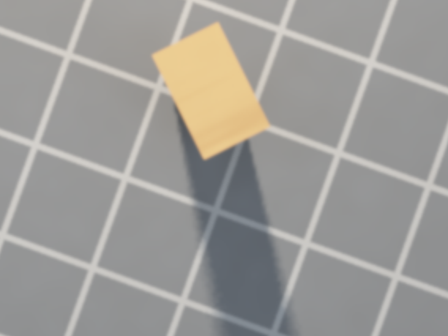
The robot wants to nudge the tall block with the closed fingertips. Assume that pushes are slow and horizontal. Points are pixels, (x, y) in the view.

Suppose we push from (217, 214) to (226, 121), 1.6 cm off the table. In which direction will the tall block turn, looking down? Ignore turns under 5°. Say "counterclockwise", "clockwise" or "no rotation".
counterclockwise
